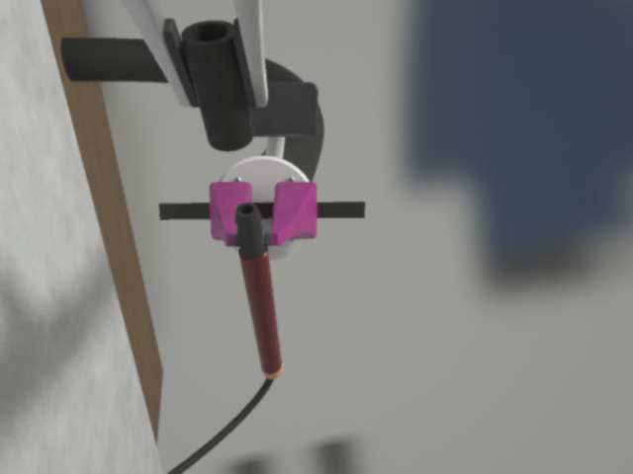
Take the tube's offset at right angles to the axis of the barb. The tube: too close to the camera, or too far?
Too far

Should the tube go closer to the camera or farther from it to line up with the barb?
Closer

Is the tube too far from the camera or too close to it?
Too far from the camera, by 4 mm.

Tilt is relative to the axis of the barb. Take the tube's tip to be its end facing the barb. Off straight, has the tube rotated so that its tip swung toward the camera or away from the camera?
Away from the camera

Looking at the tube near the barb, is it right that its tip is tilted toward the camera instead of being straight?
No

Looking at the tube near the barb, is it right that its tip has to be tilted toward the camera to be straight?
Yes

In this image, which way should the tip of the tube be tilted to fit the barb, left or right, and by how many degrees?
Left, 2 degrees

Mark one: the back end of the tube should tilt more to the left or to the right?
right

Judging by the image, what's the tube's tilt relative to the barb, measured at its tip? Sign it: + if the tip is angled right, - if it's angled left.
2°

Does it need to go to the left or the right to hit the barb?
right
